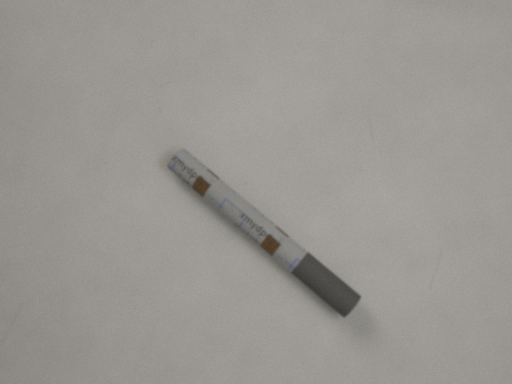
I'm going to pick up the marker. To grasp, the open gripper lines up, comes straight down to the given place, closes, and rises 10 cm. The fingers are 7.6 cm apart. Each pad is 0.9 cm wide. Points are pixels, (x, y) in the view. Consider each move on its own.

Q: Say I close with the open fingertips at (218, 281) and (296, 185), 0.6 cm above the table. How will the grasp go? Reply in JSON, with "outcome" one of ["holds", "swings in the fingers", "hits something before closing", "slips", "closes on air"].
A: {"outcome": "holds"}

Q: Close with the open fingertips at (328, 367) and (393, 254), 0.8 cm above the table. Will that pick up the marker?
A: No.

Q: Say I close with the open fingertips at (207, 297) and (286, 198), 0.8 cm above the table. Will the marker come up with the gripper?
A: Yes.

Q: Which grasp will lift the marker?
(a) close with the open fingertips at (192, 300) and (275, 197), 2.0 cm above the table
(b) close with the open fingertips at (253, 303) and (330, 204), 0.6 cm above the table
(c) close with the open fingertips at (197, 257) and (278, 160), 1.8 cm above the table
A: (b)

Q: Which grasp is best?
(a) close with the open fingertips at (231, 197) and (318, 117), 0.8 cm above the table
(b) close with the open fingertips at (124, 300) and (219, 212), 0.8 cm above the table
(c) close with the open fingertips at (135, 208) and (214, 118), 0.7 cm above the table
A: (c)

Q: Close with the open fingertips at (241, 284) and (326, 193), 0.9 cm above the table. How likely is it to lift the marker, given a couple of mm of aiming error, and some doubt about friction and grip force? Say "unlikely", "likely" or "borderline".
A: borderline
